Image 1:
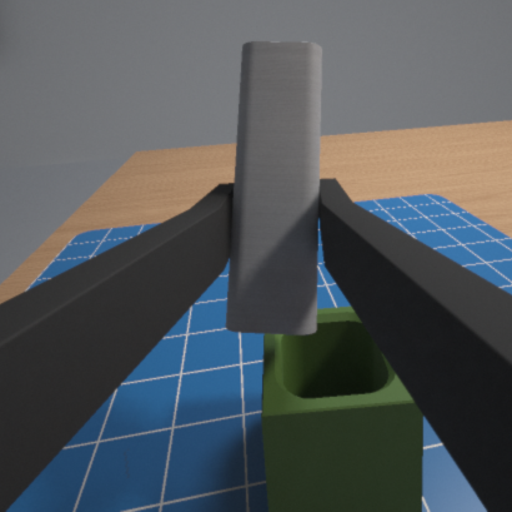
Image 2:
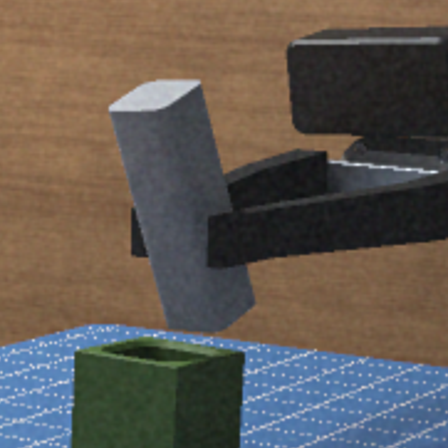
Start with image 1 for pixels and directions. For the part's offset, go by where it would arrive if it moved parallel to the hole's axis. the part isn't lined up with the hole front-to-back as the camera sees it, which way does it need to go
back, away from the camera

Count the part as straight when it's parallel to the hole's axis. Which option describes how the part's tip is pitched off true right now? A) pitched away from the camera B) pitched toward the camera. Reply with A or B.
B

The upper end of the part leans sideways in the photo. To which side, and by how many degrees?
Right, 4.7°

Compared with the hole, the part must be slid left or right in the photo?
Right

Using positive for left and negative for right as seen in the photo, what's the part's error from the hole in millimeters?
+15.9 mm
